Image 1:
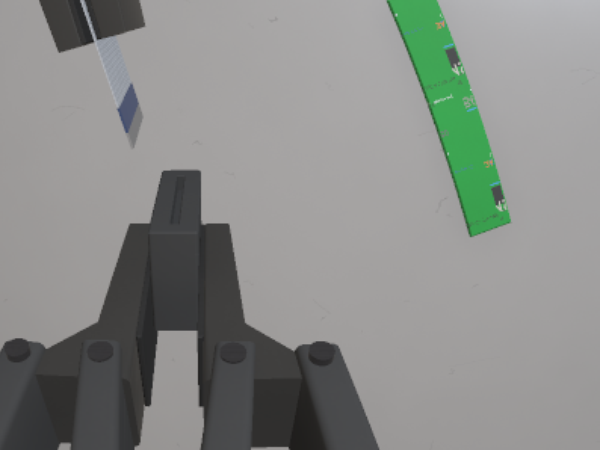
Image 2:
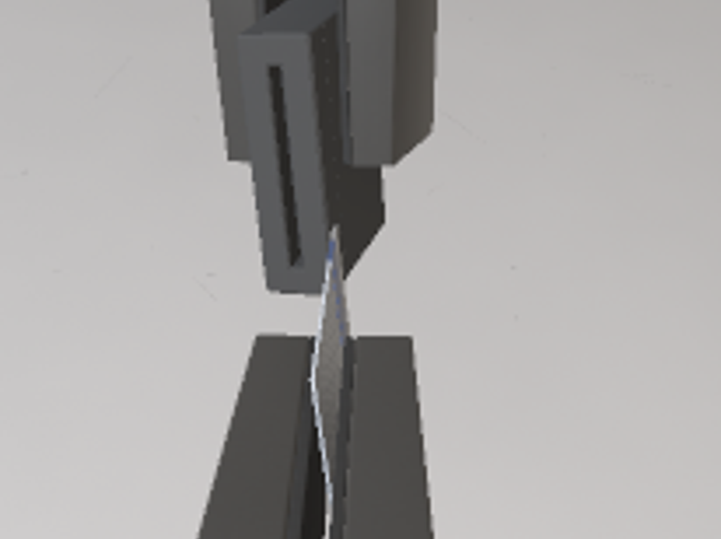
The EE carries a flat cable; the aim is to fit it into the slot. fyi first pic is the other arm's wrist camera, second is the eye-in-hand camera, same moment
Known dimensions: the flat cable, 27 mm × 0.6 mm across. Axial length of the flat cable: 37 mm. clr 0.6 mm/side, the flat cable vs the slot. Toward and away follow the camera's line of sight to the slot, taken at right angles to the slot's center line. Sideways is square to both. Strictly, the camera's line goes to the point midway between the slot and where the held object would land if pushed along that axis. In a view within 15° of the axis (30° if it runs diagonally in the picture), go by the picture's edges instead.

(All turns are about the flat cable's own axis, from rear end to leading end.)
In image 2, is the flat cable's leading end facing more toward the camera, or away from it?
away

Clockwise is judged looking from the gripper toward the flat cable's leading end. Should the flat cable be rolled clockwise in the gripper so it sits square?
yes
